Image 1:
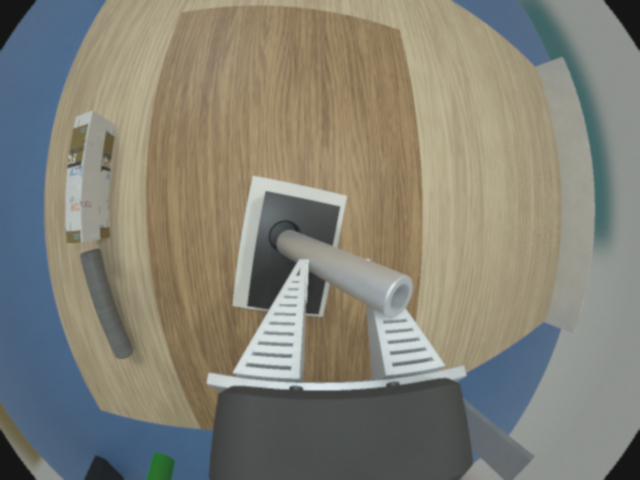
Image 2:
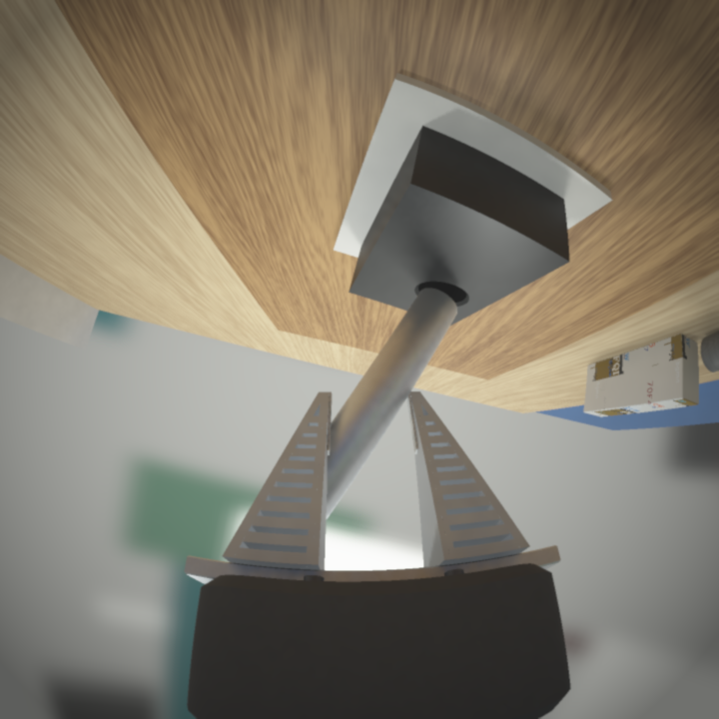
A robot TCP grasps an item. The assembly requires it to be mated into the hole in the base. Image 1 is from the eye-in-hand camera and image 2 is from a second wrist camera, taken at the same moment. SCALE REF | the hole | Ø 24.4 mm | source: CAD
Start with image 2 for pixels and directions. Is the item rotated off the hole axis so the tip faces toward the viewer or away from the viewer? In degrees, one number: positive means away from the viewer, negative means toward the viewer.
11

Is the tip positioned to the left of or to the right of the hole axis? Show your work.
Tip at [438, 303], hole at [441, 294]
Gap along the axis ≈ 6.8 mm
Pushed straight in, it lands at [440, 290]
Its miss has a component of 2.2 px to the left
Scale that way ≈ 2.05 px/mm
Offset = 2.2 / 2.05 = 1.1 mm
Answer: left

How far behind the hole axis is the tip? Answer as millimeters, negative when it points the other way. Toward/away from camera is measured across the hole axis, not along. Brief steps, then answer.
Tip at [438, 303], hole at [441, 294]
Gap along the axis ≈ 6.8 mm
Pushed straight in, it lands at [440, 290]
Its miss has a component of 3.7 px toward the viewer
Scale that way ≈ 0.89 px/mm
Offset = 3.7 / 0.89 = 4.2 mm
Answer: -4.2

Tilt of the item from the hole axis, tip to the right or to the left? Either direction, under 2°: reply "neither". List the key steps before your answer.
Tip at [438, 303]
50 mm back along its center line: [383, 389]
If it were straight, that would be at [418, 407]
The difference has a component of 36.4 px to the left
At about 2.34 px/mm, that's 36.4 / 2.34 = 15.6 mm
Its rear end leans asin(15.6 / 50) = 18° that way, so its tip points to the right
Answer: right
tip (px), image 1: [288, 242]
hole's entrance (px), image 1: [285, 237]
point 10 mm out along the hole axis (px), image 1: [286, 238]
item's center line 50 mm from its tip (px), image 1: [324, 261]
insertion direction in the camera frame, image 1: [-0.24, -0.11, 0.97]
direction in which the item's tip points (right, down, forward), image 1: [-0.55, -0.21, 0.80]
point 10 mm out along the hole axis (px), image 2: [438, 313]
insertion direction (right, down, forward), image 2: [0.24, -0.95, 0.19]
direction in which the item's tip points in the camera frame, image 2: [0.55, -0.78, 0.28]
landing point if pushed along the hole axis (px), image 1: [287, 241]
